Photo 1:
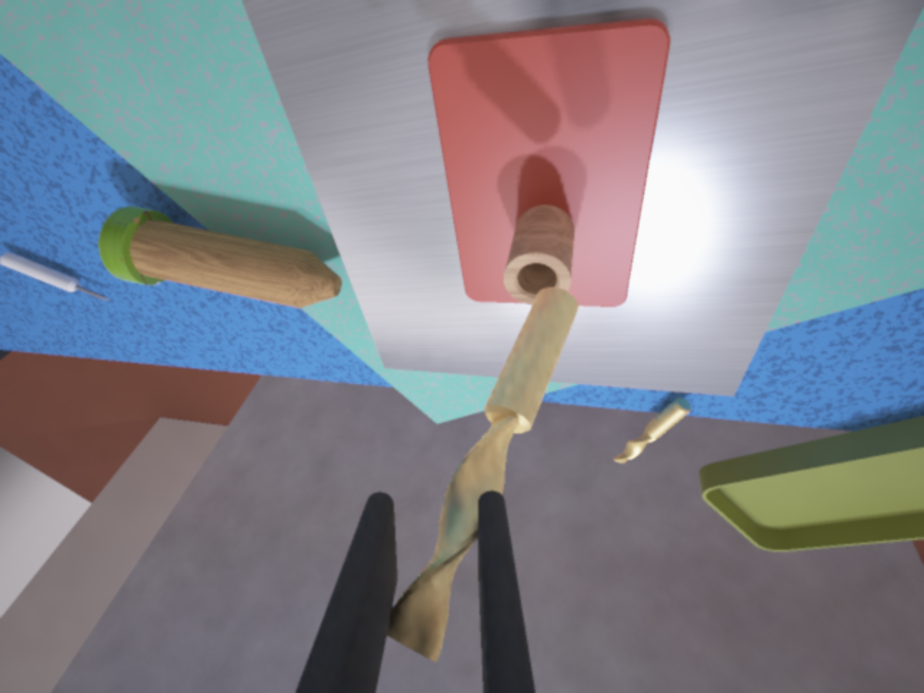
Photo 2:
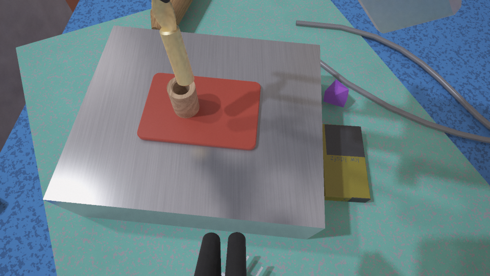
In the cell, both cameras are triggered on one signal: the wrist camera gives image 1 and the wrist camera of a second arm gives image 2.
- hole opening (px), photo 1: (536, 281)
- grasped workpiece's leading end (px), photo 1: (558, 299)
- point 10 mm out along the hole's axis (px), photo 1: (532, 303)
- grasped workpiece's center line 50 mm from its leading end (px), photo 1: (477, 486)
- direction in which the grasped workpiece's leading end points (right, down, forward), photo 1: [0.41, -0.79, 0.46]
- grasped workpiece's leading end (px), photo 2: (186, 81)
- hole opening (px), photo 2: (181, 87)
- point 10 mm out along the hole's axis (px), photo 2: (178, 77)
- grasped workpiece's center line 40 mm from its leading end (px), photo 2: (165, 19)
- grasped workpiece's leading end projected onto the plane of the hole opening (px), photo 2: (190, 96)
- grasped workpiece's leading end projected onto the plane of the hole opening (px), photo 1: (562, 260)

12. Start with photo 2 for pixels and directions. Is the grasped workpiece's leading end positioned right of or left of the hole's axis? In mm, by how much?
right, 4 mm

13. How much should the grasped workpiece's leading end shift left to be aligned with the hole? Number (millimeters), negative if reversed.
4

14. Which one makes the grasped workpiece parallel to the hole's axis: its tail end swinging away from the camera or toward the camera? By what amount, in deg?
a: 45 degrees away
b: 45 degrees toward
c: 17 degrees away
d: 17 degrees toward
d

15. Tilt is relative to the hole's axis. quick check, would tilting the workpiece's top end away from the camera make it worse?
yes

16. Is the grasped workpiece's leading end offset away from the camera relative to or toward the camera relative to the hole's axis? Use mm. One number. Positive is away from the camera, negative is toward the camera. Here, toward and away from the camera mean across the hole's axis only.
-10

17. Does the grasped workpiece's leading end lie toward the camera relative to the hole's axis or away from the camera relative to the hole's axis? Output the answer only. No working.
toward

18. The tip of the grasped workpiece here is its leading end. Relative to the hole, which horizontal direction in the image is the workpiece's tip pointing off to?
Right

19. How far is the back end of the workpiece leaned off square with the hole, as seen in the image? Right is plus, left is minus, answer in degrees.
-3°

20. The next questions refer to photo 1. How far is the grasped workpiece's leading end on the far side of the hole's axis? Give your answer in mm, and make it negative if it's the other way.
-8
